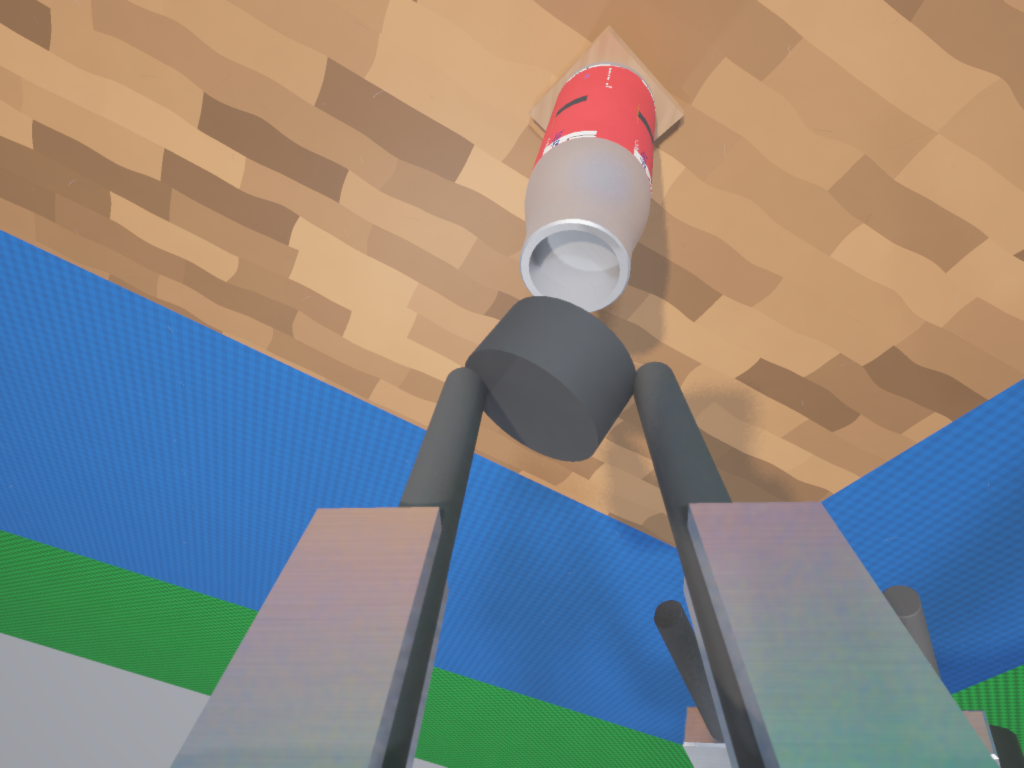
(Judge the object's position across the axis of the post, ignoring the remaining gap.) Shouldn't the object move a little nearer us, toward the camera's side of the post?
No
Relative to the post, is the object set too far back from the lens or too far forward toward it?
Too far forward toward the lens, 2.8 mm.
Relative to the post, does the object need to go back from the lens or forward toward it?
Back from the lens, 2.8 mm.
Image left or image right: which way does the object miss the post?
Image right
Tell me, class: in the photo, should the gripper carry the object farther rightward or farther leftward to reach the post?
It should carry it farther leftward.
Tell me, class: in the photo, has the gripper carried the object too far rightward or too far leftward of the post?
It has carried it too far rightward.
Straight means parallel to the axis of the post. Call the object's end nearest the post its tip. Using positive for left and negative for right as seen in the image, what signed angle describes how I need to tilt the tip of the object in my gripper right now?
22°
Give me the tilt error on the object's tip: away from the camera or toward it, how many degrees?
Toward the camera, 12°
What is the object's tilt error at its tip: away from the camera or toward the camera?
The tip is off by 12° toward the camera.
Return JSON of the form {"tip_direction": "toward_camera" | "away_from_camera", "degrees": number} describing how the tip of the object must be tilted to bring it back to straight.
{"tip_direction": "away_from_camera", "degrees": 12}
